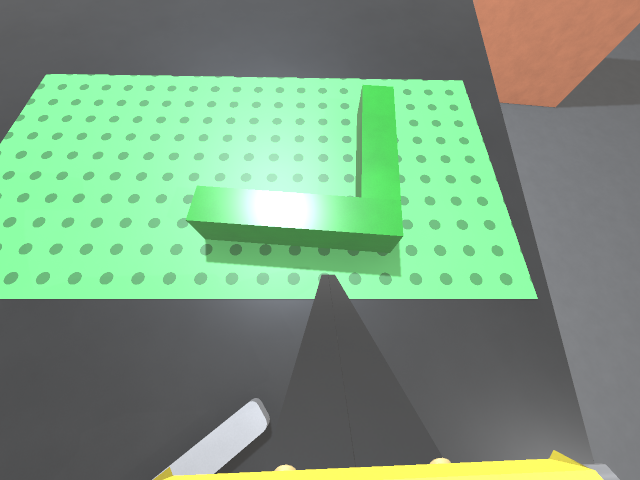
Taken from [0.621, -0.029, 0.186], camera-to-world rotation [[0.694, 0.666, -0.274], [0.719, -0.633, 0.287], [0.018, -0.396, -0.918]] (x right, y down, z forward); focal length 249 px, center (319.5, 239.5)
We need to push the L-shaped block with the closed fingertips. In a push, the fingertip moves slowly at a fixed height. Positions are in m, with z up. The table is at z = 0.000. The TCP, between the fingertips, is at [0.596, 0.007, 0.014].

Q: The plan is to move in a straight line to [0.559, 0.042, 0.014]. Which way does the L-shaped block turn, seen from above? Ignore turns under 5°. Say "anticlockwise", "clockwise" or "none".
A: none

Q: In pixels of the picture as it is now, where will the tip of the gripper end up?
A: [326, 216]
